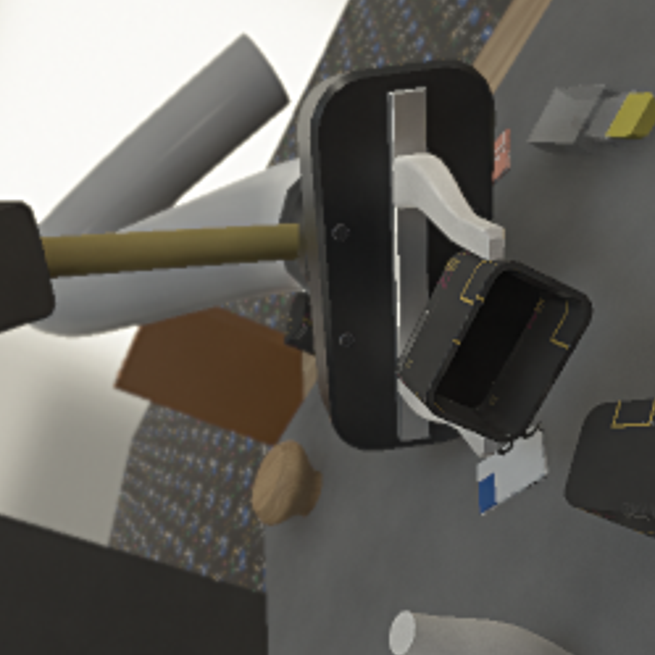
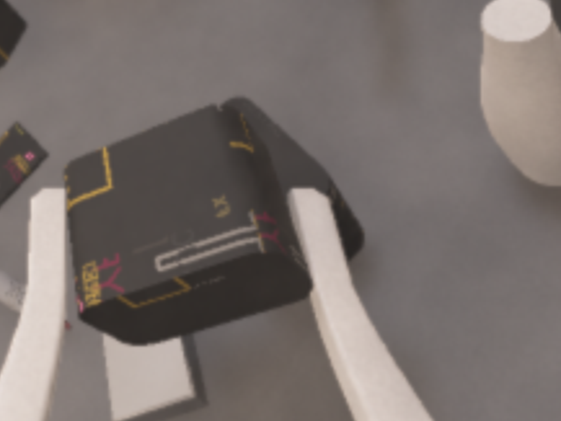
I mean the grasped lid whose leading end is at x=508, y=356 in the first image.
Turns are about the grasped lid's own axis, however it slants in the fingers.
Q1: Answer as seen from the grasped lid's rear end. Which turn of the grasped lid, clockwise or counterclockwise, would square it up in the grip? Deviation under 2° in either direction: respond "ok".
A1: Clockwise
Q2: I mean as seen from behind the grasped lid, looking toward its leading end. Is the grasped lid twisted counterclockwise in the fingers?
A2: Yes
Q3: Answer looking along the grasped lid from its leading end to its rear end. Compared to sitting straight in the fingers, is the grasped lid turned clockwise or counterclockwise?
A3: Clockwise
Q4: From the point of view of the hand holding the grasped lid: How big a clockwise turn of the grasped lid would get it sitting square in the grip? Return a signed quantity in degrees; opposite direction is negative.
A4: 31
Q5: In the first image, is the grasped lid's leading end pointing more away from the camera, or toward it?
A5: Toward
